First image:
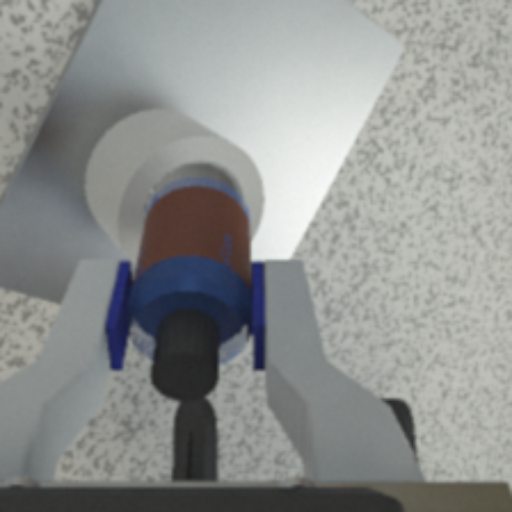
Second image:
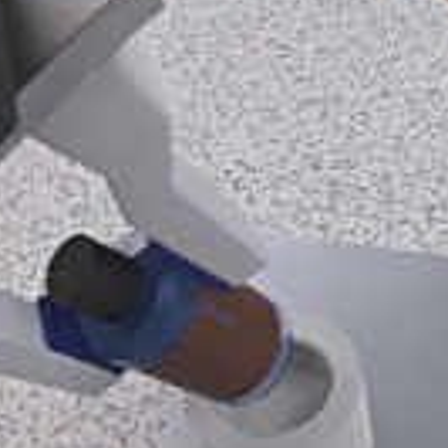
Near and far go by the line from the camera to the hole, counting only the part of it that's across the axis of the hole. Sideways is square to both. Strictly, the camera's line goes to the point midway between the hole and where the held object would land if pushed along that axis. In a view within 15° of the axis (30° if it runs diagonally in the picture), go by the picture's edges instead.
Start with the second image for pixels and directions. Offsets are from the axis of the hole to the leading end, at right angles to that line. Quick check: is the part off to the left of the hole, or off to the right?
It's off to the left.
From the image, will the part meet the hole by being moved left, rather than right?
No
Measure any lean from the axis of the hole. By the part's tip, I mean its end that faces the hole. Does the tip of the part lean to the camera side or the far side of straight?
It leans to the far side, by 10°.
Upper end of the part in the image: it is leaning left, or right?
left
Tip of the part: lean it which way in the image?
Left
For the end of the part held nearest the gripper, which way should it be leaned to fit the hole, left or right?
right
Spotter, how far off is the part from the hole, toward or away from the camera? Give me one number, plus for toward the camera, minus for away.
-2.9 mm
